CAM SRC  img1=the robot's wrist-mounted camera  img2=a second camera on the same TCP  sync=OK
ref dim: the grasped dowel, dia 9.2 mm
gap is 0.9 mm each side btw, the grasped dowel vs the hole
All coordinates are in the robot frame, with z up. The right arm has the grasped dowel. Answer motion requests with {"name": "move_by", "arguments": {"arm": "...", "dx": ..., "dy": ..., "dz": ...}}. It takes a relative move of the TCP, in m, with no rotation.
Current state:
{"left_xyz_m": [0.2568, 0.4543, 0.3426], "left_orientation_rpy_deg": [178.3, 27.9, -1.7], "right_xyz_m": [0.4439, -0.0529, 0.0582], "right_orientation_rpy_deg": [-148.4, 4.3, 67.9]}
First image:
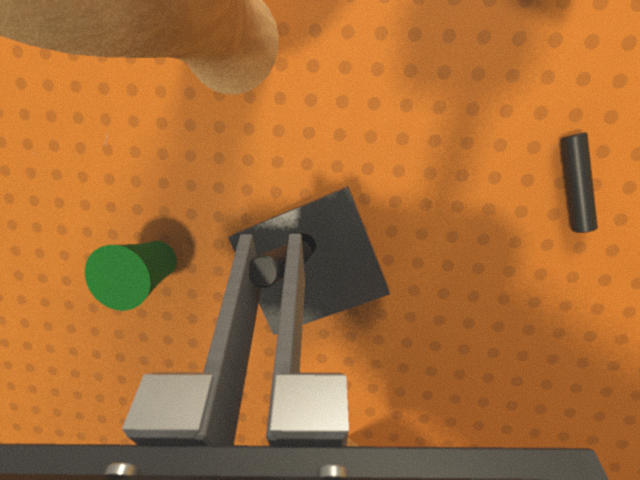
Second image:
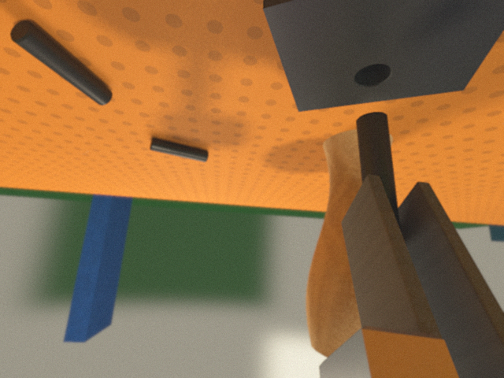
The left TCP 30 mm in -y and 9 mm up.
{"name": "move_by", "arguments": {"arm": "left", "dx": 0.0000, "dy": -0.0300, "dz": 0.0090}}
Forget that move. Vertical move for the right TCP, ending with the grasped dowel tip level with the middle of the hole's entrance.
{"name": "move_by", "arguments": {"arm": "right", "dx": 0.0000, "dy": 0.0000, "dz": -0.0143}}
